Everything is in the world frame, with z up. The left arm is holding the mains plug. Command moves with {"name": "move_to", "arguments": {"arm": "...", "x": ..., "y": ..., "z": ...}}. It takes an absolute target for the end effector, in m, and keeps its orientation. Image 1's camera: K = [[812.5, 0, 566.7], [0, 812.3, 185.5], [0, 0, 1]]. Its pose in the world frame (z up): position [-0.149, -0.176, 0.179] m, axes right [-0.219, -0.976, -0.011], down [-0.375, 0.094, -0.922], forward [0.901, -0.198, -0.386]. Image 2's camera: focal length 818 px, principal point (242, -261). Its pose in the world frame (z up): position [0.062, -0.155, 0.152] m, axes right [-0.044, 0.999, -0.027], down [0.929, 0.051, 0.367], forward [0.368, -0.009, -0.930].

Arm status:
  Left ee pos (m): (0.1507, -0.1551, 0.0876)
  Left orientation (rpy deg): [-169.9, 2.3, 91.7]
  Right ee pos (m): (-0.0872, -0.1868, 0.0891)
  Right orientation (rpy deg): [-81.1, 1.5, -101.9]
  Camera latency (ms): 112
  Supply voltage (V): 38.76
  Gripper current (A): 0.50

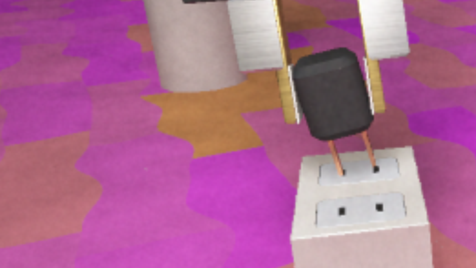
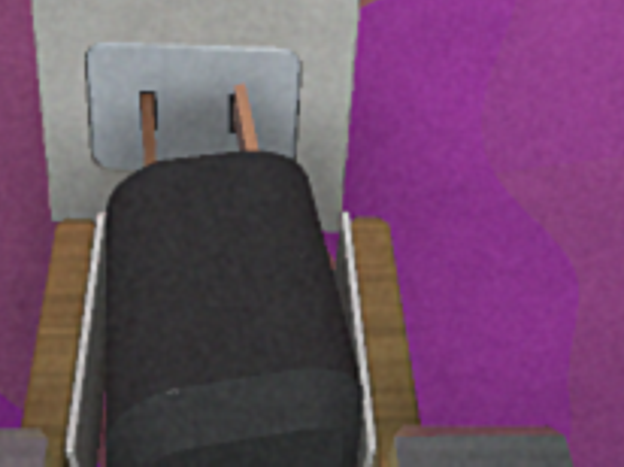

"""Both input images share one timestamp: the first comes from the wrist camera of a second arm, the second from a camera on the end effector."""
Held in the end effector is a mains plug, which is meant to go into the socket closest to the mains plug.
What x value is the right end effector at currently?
-0.0872
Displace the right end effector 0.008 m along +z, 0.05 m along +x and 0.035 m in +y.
{"name": "move_to", "arguments": {"arm": "right", "x": -0.0372, "y": -0.1518, "z": 0.0971}}
